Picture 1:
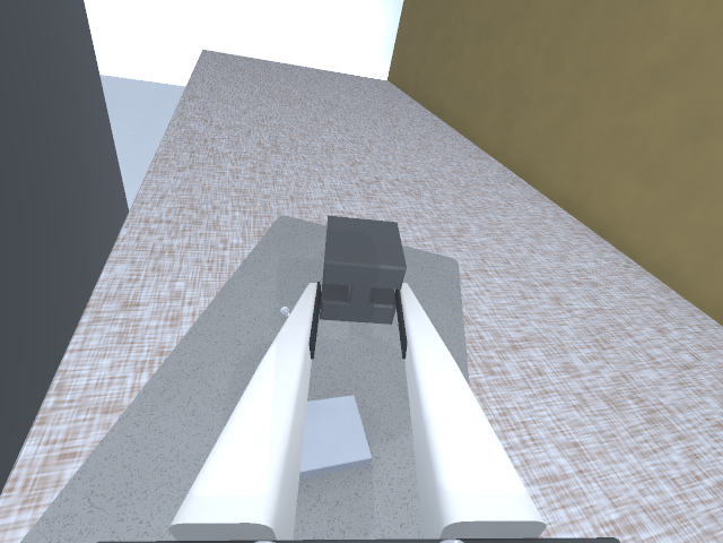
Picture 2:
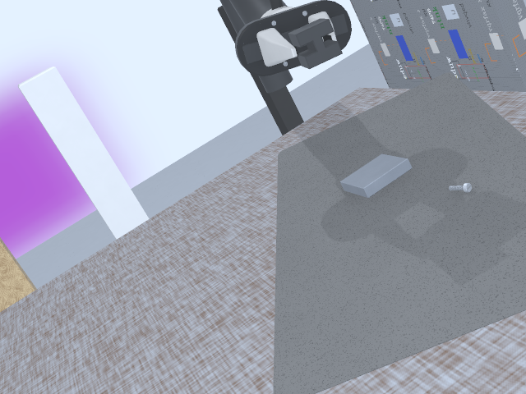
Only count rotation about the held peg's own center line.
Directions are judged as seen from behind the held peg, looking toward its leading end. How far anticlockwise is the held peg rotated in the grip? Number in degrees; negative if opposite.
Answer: -7
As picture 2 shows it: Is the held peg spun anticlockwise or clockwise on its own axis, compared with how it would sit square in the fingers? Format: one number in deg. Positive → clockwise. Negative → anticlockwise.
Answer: -7
